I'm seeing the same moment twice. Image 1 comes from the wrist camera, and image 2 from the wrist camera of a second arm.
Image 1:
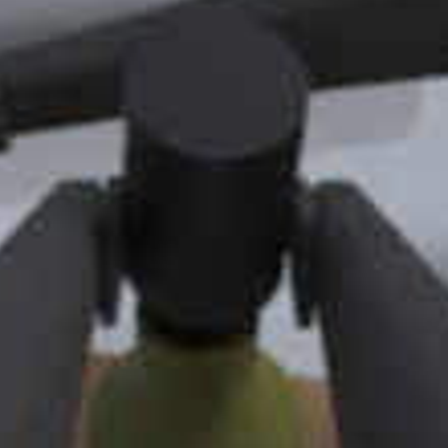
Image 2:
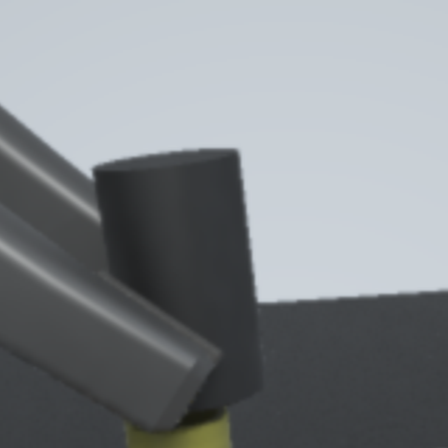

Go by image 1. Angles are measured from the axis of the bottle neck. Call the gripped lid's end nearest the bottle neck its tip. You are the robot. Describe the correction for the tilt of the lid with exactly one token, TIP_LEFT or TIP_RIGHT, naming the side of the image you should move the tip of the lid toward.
TIP_RIGHT
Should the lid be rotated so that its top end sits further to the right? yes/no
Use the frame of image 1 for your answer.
no
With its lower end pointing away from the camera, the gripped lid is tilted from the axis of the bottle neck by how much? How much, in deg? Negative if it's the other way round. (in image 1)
3
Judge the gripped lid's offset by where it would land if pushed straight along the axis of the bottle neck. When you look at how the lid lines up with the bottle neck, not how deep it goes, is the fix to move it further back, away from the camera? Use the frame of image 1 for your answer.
No
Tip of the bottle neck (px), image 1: (197, 306)
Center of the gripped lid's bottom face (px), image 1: (204, 261)
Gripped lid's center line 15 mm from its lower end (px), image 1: (210, 175)
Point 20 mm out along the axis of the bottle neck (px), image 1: (200, 186)
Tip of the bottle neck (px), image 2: (176, 414)
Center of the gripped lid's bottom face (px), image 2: (199, 391)
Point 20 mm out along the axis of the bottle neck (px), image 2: (161, 261)
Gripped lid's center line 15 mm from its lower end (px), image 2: (182, 275)
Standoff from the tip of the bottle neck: 3.4 mm
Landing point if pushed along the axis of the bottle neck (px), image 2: (201, 416)
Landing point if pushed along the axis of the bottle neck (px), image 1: (203, 280)
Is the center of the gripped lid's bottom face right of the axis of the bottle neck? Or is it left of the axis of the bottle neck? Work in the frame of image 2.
Right
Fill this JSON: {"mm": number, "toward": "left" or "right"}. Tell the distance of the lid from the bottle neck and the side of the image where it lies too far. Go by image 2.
{"mm": 3.3, "toward": "right"}
